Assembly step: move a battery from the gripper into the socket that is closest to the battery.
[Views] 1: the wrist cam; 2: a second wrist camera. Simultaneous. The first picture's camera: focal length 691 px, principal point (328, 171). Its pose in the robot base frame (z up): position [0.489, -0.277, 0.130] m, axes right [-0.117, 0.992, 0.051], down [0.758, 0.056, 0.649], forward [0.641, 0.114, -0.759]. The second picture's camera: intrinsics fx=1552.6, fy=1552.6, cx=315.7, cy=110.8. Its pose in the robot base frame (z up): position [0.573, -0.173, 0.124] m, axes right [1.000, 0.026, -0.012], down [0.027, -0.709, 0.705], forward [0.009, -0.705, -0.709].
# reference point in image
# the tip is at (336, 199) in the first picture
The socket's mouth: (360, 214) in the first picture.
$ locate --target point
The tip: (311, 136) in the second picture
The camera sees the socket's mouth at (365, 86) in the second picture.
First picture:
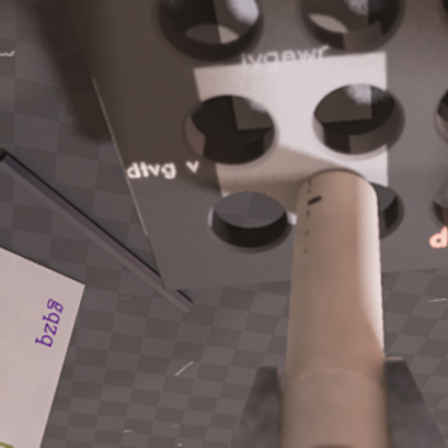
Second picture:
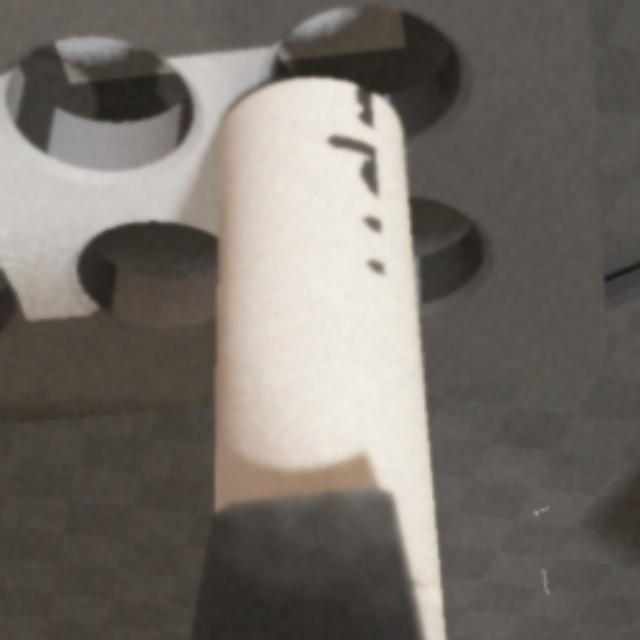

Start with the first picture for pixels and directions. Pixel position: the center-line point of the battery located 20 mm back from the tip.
(335, 287)

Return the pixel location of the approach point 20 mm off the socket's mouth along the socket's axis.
(371, 298)

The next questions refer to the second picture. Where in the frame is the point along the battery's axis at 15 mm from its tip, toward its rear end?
(316, 293)

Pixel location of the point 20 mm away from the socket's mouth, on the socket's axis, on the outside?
(368, 290)

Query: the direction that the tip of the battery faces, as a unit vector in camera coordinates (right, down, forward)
[-0.03, -0.75, 0.66]

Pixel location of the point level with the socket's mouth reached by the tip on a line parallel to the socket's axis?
(311, 130)

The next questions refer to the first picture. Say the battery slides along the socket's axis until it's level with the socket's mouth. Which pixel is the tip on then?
(336, 196)

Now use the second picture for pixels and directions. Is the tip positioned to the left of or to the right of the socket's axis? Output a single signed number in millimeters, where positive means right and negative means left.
-4.2

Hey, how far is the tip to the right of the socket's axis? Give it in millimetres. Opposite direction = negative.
-4.2

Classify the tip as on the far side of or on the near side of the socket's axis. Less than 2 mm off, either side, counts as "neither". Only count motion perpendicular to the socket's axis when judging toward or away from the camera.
Far side

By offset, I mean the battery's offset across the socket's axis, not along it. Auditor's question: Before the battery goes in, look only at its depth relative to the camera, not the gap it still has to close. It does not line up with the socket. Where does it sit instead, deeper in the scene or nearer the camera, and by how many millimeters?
Deeper in the scene, 5.0 mm

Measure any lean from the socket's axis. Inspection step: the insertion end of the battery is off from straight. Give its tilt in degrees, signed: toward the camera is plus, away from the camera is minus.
4°

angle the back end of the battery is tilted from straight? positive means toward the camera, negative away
-4°

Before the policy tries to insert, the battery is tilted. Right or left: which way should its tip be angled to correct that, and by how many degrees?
Right, 2 degrees

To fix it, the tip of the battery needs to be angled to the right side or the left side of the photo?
It needs to be angled to the right side.
